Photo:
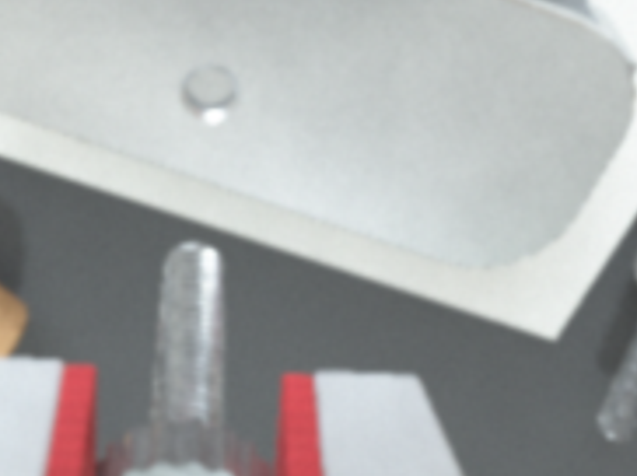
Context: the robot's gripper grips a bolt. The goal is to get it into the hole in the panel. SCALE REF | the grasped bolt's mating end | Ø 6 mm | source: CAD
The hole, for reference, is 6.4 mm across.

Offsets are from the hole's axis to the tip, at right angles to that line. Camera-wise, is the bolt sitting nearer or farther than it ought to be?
nearer
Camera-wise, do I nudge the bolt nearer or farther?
farther
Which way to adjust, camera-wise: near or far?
Far.
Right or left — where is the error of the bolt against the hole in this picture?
Left
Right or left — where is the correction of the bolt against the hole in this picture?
Right
